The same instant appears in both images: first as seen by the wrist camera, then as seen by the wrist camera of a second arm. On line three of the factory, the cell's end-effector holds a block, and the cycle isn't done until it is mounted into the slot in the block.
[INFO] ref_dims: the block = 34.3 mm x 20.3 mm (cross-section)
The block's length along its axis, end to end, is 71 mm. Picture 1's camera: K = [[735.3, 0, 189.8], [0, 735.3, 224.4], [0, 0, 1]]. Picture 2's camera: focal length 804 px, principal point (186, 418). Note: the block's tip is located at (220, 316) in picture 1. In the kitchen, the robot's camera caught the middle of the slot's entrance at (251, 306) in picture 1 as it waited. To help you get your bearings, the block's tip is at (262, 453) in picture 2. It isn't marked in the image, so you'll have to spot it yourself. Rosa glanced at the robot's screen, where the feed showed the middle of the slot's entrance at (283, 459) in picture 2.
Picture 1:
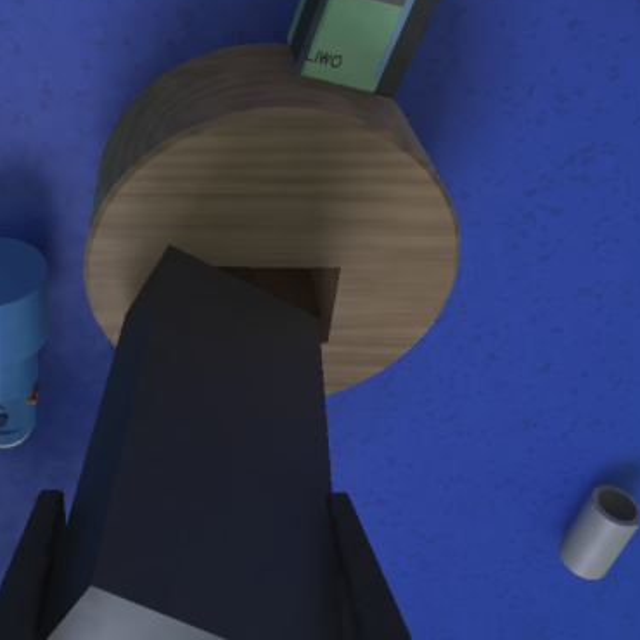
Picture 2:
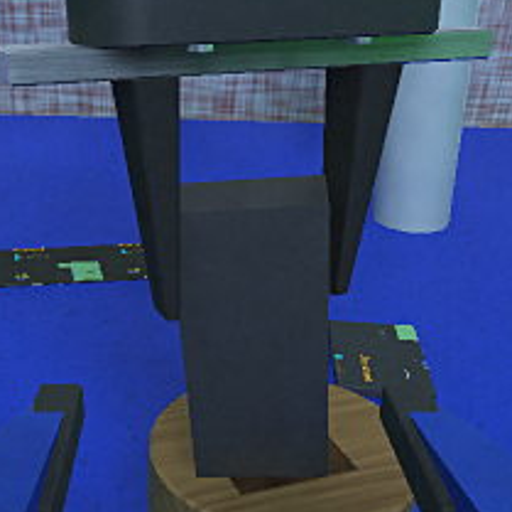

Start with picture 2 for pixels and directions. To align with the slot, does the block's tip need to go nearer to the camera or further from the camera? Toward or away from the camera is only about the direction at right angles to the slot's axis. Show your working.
Picture 2: tip at (262, 453), slot at (283, 459)
Picture 1: tip at (220, 316), slot at (251, 306)
Let g be the gap along the axis, d the offset away from picture 2's camera, and s the offset to the right in picture 2
s ≈ -5.8 mm
In picture 2 it looks 0.8 mm out along the axis: 0.81 g + 0.59 d + 0.01 s = 0.8
In picture 1 it looks 1.2 mm out along the axis: 0.66 g - 0.58 d + 0.47 s = 1.2
Solving: g = 3.3 mm, d = -3.0 mm
Answer: further
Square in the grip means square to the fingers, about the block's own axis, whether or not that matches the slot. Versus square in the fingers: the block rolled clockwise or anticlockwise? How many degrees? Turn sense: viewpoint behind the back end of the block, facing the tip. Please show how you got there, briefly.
Across its tip, its midline runs from (199, 454) to (326, 452)
Square in the fingers, that would run from (203, 471) to (318, 435)
So it's rolled about 27° clockwise
Answer: clockwise, 27°
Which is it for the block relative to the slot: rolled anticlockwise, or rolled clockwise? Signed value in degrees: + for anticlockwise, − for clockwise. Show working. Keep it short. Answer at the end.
Across its tip, its midline runs from (199, 454) to (326, 452)
Matched to the slot, that would run from (203, 471) to (319, 435)
So it's rolled about 27° clockwise
Answer: -27
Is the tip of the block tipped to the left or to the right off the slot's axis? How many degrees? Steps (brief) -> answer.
Tip at (262, 453)
50 mm back along its center line: (253, 281)
If it were straight, that would be at (281, 281)
The difference has a component of 27.7 px to the left
At about 4.25 px/mm, that's 27.7 / 4.25 = 6.5 mm
Its back end leans asin(6.5 / 50) = 7° that way, so its tip points to the right
Answer: right, 7°
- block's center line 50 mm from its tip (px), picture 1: (198, 527)
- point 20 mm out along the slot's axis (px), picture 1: (260, 376)
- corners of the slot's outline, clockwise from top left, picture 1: (167, 266), (340, 267), (327, 343), (167, 343)
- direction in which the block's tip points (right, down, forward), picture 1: [0.10, -0.52, 0.85]
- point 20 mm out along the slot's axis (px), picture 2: (291, 397)
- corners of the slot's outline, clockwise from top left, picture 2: (210, 449), (321, 427), (358, 469), (240, 495)
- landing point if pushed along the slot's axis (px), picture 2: (261, 463)
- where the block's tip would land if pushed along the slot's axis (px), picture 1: (219, 305)
